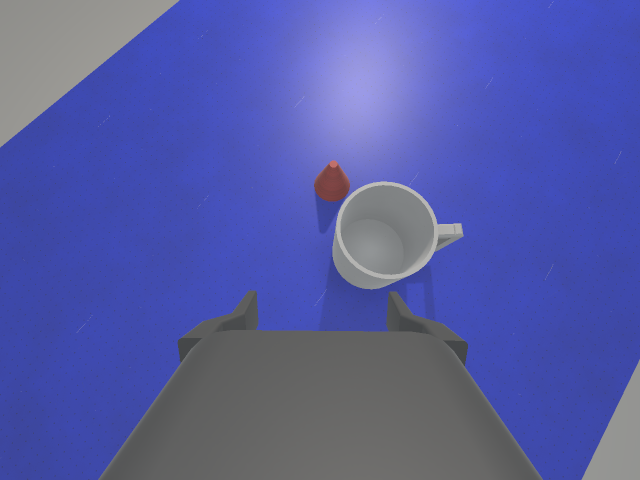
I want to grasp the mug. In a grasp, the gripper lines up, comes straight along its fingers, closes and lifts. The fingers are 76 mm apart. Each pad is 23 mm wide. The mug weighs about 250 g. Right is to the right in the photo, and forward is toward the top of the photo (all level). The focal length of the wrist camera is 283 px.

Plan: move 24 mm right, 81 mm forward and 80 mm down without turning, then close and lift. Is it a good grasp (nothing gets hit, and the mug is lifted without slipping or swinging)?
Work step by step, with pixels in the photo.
Open fingertips: (307, 220) and (388, 221)
Their height above the table: 75 mm
Way in: clear.
The fingers overlap it by 31 mm from their tips.
Width at the pads: 10 mm
Once gripped, the pads press on it about 10° from head-on.
Weight: about 250 g
Center of mass: (380, 243)
The pads can hold that.
Answer: Yes.
